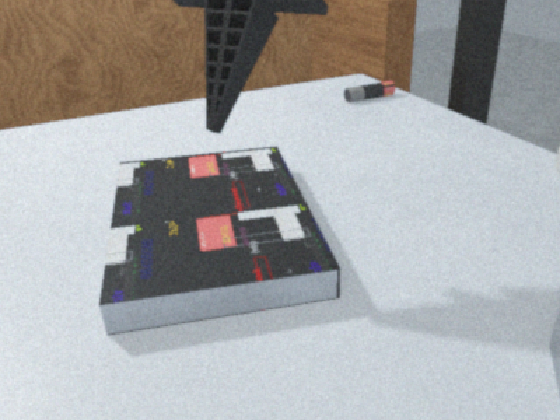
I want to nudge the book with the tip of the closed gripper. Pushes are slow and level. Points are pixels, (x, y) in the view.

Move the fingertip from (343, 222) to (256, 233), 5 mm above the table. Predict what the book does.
It slides, and turns clockwise by about 10° (seen from above).
